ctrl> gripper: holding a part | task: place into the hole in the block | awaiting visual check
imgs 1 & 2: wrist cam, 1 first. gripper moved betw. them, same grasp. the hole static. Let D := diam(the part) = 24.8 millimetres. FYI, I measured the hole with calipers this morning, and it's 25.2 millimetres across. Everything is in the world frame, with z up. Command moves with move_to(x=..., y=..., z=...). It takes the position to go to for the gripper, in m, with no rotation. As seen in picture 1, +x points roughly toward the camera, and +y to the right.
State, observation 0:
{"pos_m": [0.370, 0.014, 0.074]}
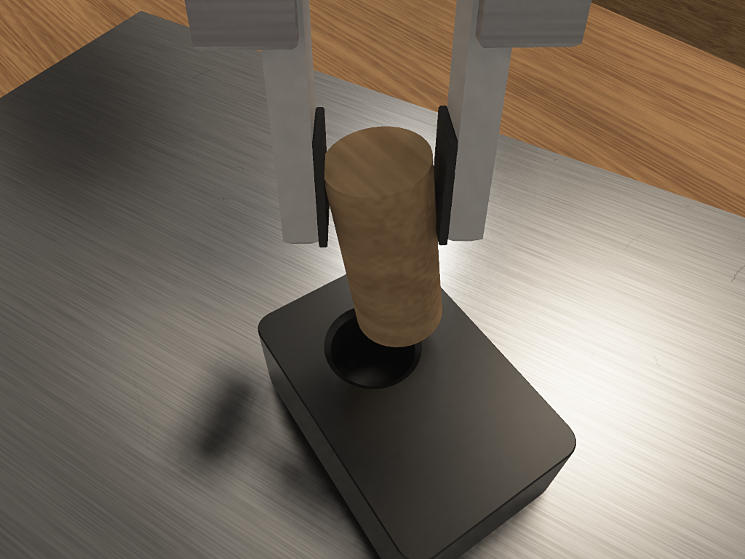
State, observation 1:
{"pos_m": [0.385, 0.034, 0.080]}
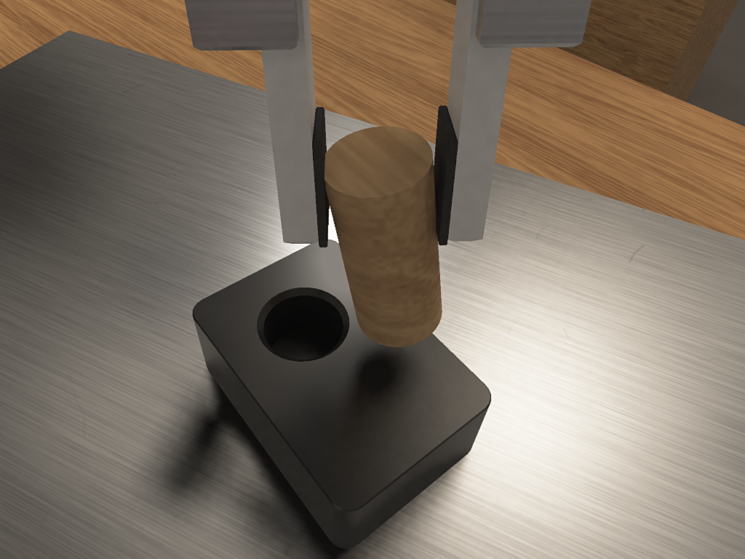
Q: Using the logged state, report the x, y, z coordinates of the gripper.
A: [0.385, 0.034, 0.080]

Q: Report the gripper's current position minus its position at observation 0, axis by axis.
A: [0.015, 0.020, 0.006]
